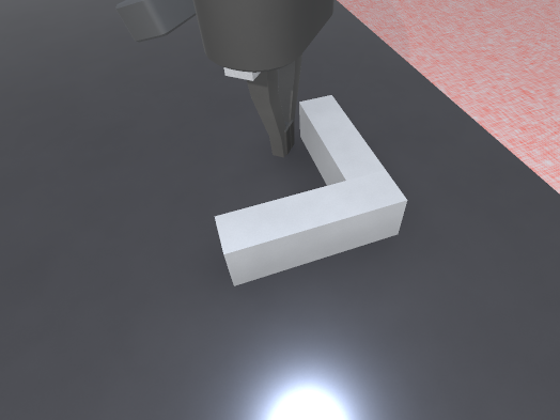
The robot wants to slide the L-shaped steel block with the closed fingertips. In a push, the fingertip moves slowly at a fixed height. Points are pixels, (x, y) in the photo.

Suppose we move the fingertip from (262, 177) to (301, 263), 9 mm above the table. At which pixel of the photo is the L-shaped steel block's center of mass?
(324, 188)

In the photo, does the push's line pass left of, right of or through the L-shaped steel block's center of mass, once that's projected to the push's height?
Left of it

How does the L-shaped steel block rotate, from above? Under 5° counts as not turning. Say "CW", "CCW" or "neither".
CCW
